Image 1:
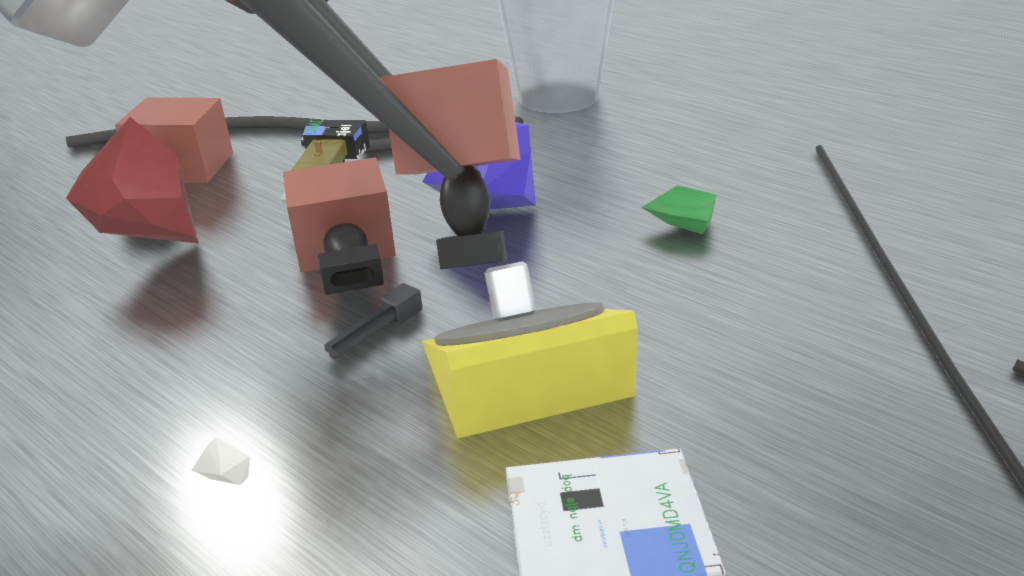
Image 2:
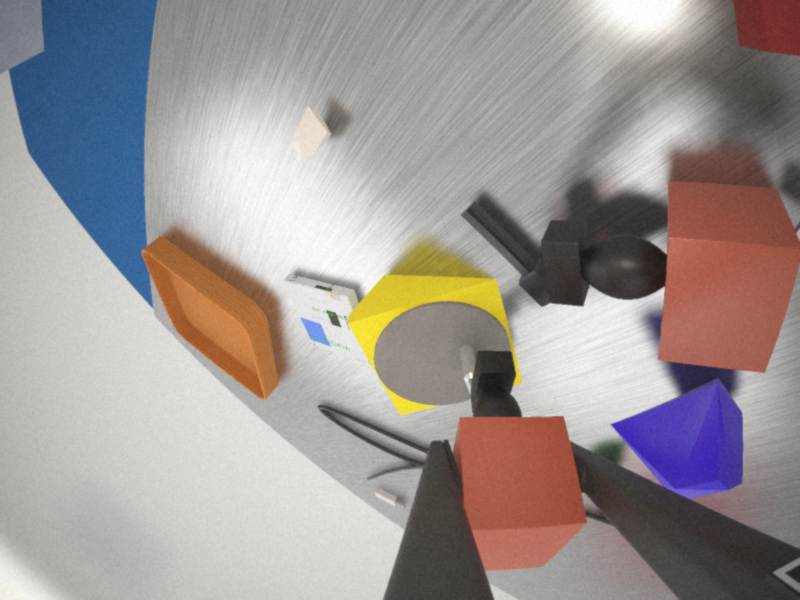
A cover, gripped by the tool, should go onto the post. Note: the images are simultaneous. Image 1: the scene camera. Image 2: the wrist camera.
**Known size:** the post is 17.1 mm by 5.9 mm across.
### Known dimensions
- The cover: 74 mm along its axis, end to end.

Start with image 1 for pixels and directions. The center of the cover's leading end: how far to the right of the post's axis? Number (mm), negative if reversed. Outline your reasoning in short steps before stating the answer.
Leading end at (474, 264), post at (505, 265)
Gap along the axis ≈ 2.7 mm
Pushed straight on, it lands at (475, 270)
Its miss has a component of 30.4 px to the left
Scale that way ≈ 2.57 px/mm
Offset = 30.4 / 2.57 = 11.8 mm
Answer: -11.8

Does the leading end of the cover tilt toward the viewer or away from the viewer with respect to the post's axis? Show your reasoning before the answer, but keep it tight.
If it were straight, the cover would be seen about 89° from end-on
It's seen about 86° from end-on
Its back end leans 89 - 86 = 3° toward the viewer, so its leading end points away from the viewer
Answer: Away

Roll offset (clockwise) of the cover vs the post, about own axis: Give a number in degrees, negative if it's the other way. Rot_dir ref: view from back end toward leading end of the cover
20

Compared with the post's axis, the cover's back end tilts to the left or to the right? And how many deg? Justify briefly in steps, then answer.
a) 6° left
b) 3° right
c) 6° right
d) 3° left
Leading end at (474, 264)
50 mm back along its center line: (455, 136)
If it were straight, that would be at (448, 138)
The difference has a component of 7.5 px to the right
At about 2.58 px/mm, that's 7.5 / 2.58 = 2.9 mm
Its back end leans asin(2.9 / 50) = 3° that way, so its leading end points to the left
Answer: b

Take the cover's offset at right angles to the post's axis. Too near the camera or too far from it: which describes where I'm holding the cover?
Too far from it.

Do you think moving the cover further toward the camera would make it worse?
No

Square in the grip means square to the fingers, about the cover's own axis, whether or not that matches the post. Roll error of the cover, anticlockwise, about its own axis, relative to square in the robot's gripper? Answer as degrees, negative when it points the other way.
0
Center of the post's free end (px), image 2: (474, 388)
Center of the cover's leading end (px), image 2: (490, 371)
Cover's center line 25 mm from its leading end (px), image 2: (496, 422)
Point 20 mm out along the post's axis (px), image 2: (481, 425)
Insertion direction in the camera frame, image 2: [0.00, -0.57, 0.82]
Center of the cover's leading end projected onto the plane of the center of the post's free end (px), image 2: (489, 367)

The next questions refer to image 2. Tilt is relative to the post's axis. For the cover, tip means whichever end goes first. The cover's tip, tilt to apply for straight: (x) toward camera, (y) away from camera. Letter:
y

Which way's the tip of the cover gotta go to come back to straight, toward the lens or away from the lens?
Away
